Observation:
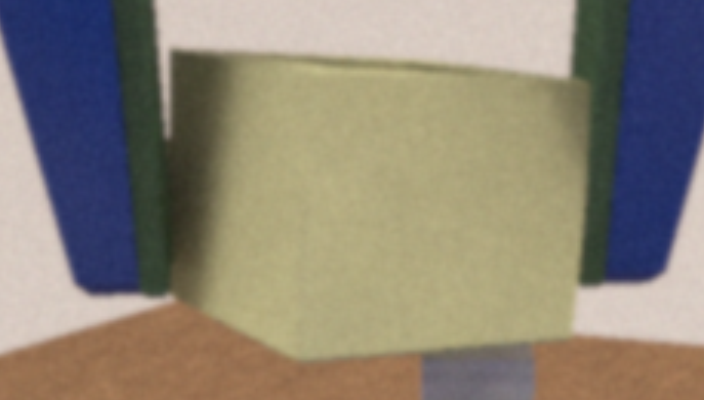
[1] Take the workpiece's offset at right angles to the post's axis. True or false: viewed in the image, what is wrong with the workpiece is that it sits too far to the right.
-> False

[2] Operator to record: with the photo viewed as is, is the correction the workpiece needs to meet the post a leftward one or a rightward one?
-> Rightward

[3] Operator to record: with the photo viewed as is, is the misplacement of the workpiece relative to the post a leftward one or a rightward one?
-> Leftward

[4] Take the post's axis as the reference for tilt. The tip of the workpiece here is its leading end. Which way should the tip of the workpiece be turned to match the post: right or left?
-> Right

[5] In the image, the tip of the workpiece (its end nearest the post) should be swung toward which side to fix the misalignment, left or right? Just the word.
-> right
